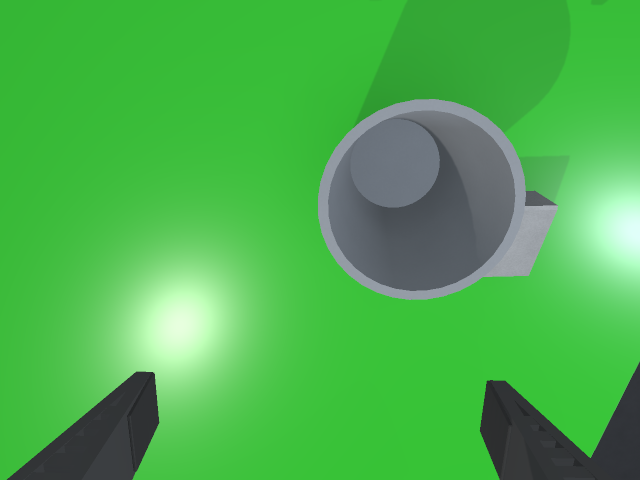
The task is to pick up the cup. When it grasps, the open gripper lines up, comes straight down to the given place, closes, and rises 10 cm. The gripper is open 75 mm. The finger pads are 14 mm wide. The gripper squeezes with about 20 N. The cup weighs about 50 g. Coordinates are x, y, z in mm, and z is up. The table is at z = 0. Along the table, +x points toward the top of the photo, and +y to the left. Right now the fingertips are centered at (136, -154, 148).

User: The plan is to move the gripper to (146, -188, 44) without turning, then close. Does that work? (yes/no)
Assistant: yes
